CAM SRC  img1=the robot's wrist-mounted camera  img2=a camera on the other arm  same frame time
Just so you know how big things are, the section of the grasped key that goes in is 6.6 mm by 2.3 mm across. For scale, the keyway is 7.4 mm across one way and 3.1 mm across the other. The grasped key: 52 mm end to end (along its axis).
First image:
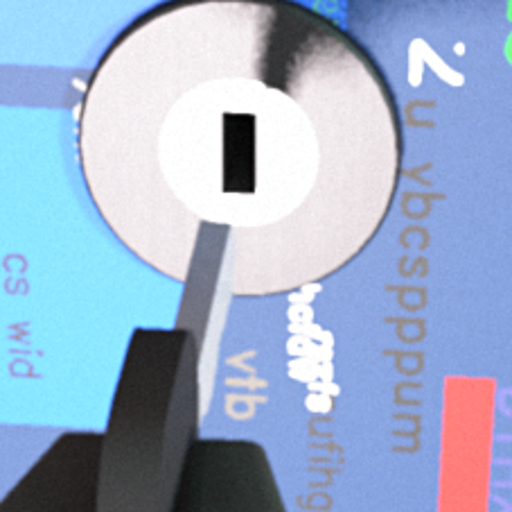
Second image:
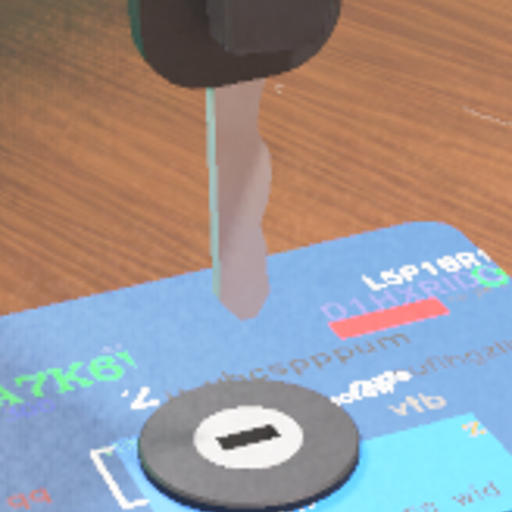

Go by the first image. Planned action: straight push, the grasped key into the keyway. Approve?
Yes. It's lined up and straight, so slide it straight in.
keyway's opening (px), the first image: (238,153)
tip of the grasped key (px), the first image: (220,244)
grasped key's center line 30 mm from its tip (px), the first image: (172,446)
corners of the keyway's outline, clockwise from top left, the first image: (219,109), (258,111), (257,196), (220,194)
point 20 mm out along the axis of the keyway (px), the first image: (212,262)
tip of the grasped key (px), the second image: (244,314)
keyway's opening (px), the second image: (248,437)
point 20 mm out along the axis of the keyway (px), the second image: (244,291)
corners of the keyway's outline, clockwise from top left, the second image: (214,438), (271,423), (282,437), (224,452)
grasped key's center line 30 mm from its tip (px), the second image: (238,69)
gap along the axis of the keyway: 17 mm
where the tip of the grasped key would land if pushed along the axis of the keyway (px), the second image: (247,436)
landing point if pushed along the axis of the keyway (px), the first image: (241,153)

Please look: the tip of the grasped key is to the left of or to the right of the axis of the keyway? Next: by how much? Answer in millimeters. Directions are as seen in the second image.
0 mm
